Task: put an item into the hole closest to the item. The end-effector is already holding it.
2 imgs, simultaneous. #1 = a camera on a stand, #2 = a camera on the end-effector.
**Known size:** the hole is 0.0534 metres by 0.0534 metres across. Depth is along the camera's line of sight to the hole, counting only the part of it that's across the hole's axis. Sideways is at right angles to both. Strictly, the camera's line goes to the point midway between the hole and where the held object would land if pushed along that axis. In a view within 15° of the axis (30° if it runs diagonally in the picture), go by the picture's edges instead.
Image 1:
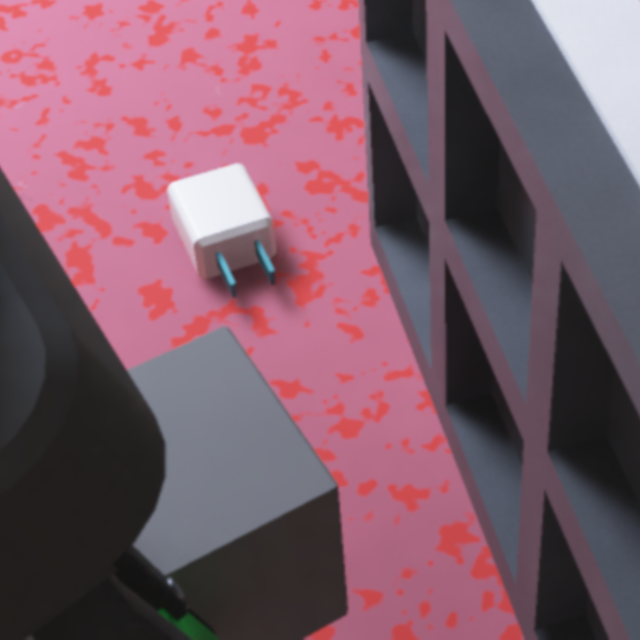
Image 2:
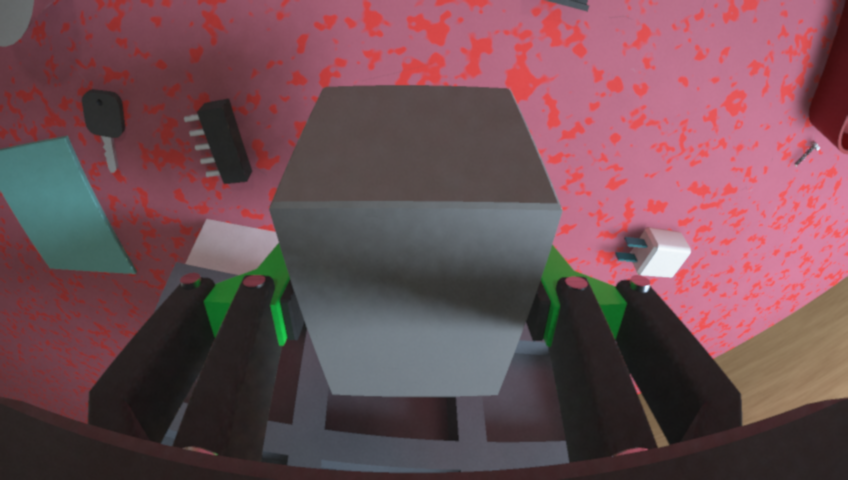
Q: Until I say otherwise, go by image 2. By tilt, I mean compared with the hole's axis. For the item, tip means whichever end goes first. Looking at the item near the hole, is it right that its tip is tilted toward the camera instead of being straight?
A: No
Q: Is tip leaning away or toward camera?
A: away
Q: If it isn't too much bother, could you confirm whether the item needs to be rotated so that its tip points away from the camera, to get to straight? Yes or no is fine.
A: No
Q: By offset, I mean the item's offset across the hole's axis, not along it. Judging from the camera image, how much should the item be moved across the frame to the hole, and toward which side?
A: 1.0 mm toward the right
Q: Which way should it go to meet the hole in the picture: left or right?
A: Right
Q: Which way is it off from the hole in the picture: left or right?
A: Left
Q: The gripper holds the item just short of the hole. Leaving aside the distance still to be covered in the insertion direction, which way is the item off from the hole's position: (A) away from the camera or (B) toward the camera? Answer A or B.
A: B
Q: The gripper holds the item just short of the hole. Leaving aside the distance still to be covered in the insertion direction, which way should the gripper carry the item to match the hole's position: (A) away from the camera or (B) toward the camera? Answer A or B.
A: A
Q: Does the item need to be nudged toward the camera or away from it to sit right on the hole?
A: Away from it
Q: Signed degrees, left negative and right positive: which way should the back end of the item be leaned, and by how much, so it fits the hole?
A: +14°
